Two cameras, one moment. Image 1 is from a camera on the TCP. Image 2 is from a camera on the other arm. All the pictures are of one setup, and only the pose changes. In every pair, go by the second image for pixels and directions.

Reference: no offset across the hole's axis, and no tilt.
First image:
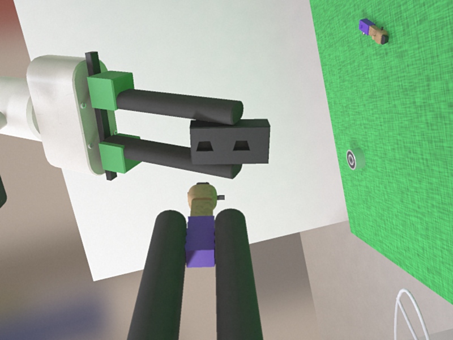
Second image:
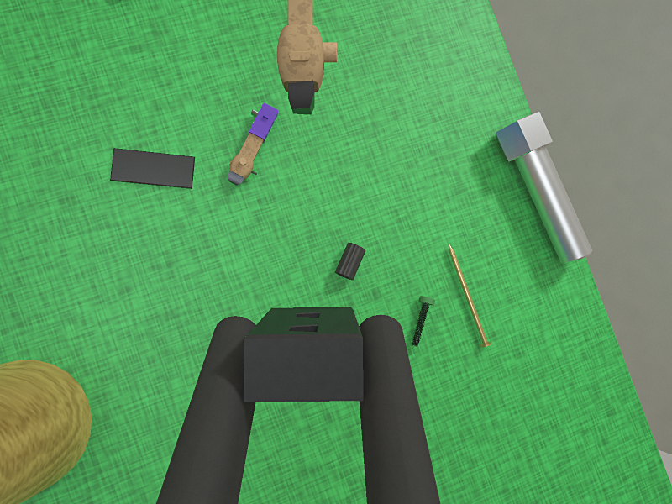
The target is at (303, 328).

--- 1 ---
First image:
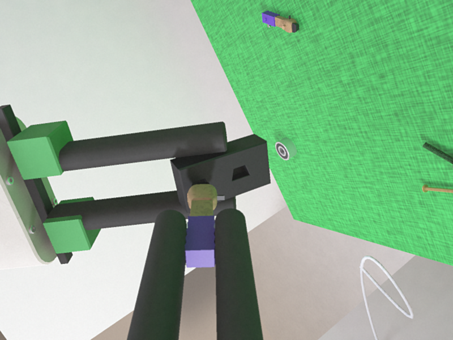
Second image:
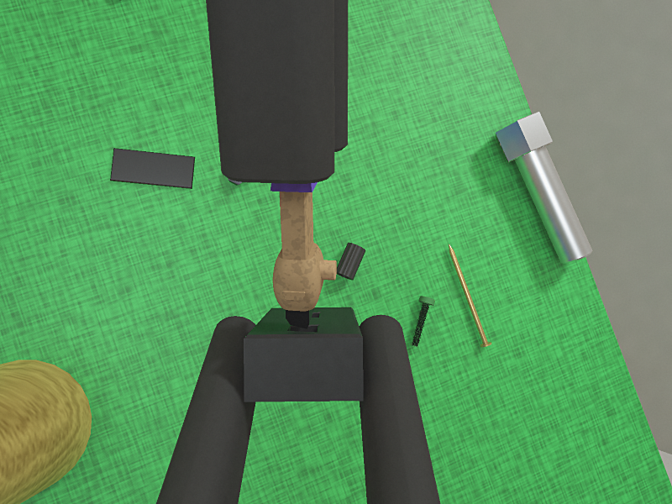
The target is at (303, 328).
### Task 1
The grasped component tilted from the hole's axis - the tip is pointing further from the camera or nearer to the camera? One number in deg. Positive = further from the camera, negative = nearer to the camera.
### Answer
23
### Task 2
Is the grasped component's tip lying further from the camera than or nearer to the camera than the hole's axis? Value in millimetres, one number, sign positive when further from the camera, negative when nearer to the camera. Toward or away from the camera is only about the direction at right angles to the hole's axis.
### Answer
1.5
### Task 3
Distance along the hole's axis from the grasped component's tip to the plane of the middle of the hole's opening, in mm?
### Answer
1.7 mm

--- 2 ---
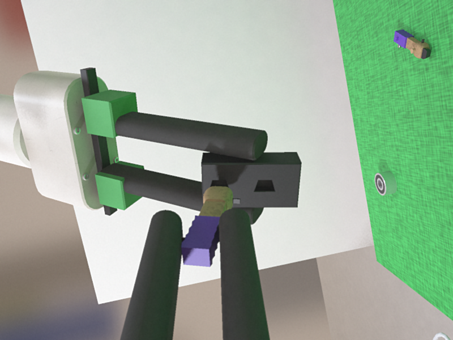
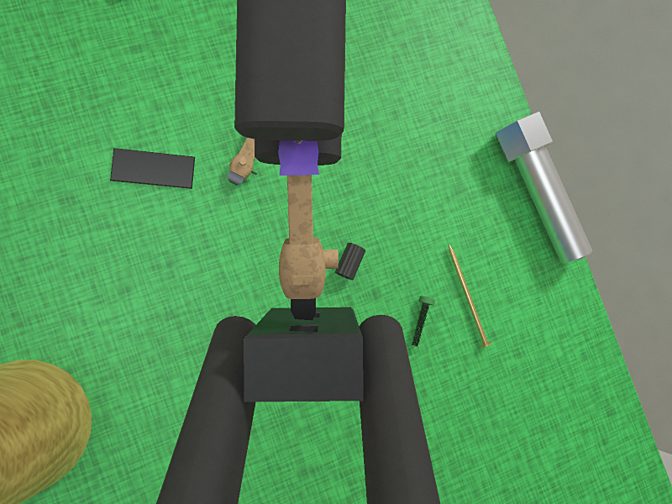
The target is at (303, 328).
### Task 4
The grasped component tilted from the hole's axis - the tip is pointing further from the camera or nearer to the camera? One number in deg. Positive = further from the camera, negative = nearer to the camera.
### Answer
10
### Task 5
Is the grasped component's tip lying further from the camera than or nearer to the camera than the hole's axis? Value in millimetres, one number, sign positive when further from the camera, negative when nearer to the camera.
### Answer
2.0
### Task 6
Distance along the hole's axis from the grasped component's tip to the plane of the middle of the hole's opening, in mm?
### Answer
2.9 mm

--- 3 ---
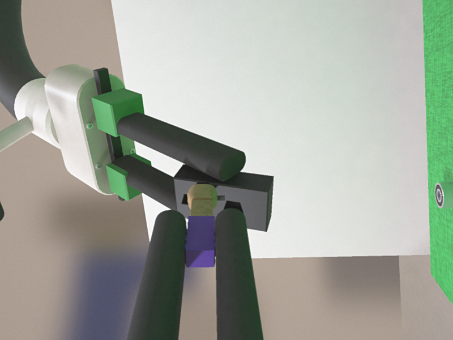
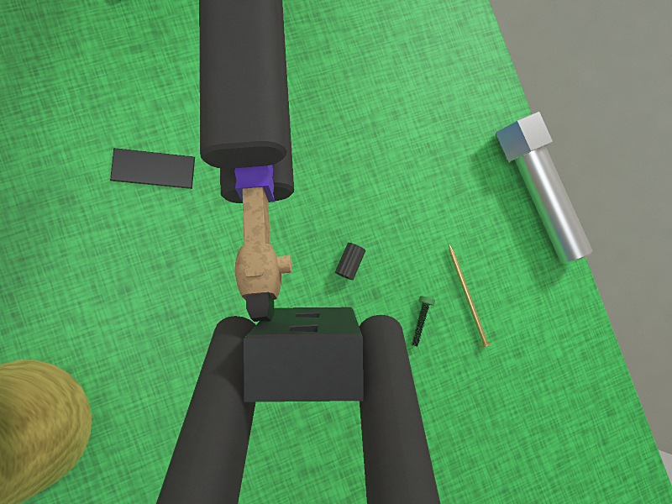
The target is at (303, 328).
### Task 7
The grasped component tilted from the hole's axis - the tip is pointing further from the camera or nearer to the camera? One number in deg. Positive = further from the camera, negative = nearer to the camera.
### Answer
-18
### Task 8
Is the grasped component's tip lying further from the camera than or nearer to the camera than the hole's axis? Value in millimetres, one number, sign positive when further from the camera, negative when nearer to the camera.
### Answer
9.7
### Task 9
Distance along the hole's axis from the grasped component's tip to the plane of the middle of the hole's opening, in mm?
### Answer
1.1 mm
